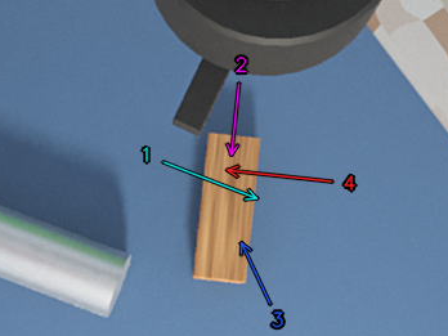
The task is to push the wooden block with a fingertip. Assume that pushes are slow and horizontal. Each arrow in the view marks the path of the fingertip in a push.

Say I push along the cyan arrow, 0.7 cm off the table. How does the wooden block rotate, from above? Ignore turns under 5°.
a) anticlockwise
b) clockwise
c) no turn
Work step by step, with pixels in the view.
The push goes from (163, 162) to (256, 198).
In the view, it goes mostly right.
The center of mass is at (226, 209).
The push's line passes above the center of mass.
Pushing right, above the center of mass, turns it clockwise.
Answer: b
